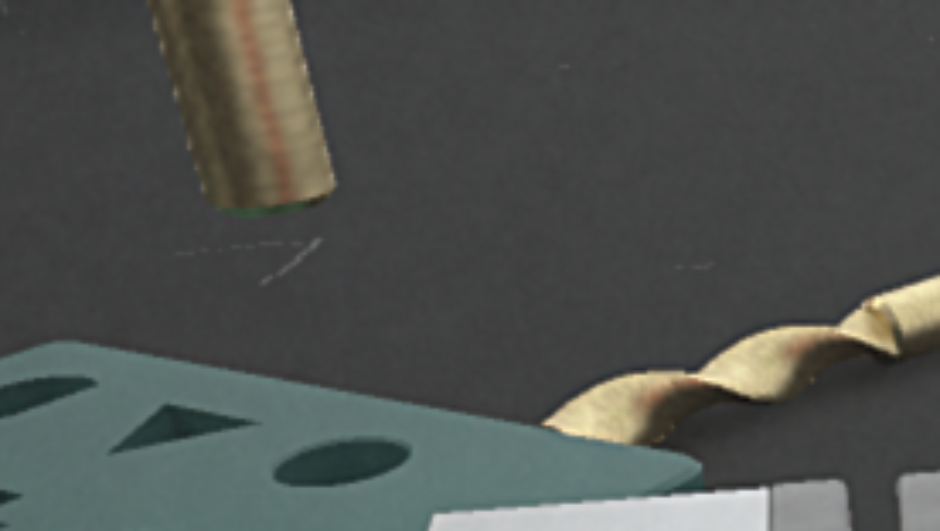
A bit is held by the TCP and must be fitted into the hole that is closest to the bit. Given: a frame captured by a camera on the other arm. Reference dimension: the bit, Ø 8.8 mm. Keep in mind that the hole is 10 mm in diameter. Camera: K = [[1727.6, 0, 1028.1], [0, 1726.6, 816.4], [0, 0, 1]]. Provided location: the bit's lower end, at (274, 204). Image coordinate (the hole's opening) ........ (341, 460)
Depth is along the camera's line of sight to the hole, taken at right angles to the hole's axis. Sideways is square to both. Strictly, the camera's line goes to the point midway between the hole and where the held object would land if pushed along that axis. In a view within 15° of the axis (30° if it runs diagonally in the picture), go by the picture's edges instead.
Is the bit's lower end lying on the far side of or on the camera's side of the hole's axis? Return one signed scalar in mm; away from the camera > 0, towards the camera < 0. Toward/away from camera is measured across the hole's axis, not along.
2
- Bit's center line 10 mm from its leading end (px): (233, 53)
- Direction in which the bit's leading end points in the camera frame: [0.04, 0.84, 0.55]
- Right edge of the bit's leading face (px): (325, 197)
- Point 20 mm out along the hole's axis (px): (267, 188)
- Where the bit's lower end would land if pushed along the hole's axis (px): (341, 451)
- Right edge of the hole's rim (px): (408, 449)
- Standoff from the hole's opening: 18 mm
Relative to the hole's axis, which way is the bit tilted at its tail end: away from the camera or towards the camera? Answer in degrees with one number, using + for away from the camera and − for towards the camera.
0
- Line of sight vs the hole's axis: 71°
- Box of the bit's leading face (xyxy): [222, 192, 325, 217]
